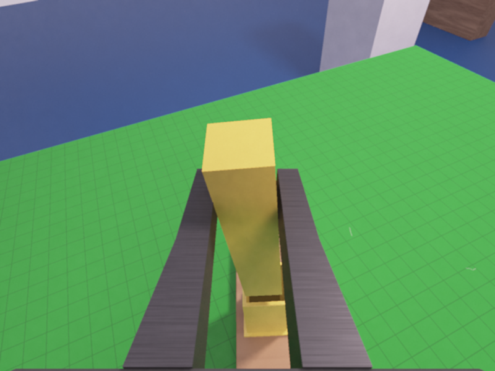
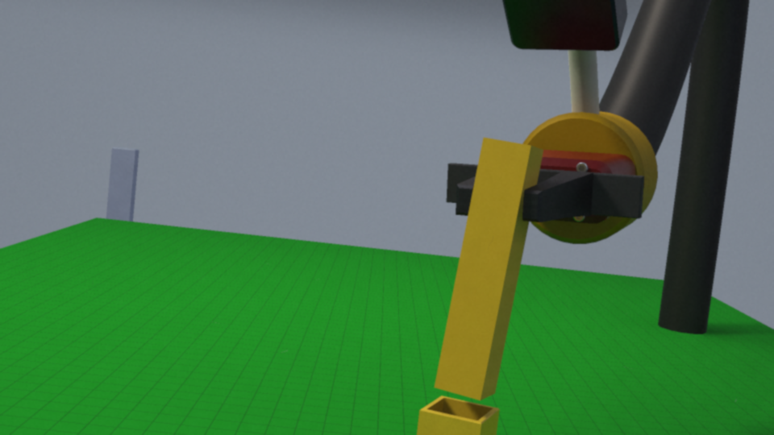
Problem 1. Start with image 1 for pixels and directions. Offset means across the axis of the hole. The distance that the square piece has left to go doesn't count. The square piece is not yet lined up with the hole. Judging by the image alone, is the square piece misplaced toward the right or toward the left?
Toward the left
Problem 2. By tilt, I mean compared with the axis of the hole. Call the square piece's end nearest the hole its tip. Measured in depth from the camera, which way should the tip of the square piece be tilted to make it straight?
Toward the camera
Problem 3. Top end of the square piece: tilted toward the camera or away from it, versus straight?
Toward
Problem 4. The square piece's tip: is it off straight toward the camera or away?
Away, by 4.0°.
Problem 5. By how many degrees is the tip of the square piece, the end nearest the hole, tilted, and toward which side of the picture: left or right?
3.2° to the right
